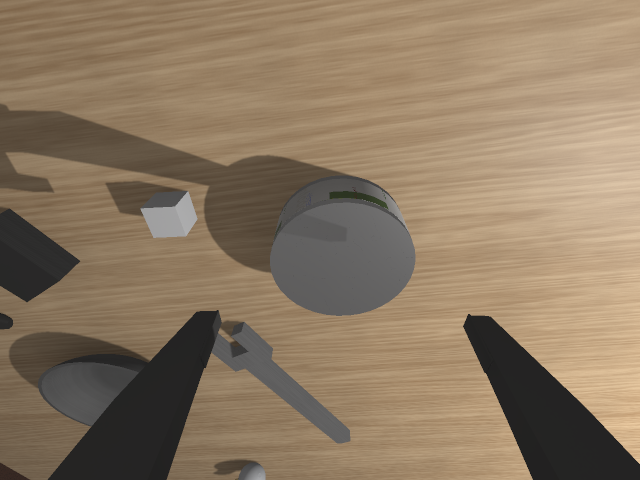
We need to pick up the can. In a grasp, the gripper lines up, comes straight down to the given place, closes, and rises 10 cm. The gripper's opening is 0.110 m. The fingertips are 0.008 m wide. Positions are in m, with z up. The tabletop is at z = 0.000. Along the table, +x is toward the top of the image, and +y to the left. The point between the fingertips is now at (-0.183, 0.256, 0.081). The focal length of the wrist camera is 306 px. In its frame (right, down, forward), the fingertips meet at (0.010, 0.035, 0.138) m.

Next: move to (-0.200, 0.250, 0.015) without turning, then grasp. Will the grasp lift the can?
Yes.

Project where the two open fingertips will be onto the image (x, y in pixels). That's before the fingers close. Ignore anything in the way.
(261, 256) and (428, 258)

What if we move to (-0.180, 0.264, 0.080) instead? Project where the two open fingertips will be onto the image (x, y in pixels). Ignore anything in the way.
(200, 309) and (446, 313)
